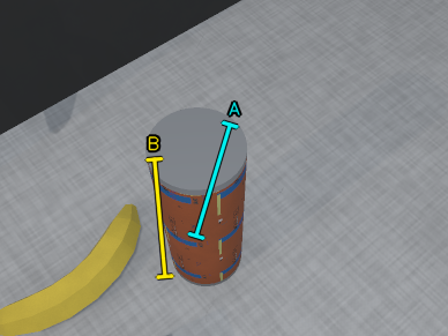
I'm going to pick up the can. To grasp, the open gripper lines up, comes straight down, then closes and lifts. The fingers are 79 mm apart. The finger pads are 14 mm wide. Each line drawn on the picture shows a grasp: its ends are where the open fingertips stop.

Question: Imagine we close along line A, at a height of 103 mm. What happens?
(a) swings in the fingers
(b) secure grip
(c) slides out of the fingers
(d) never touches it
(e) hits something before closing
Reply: b
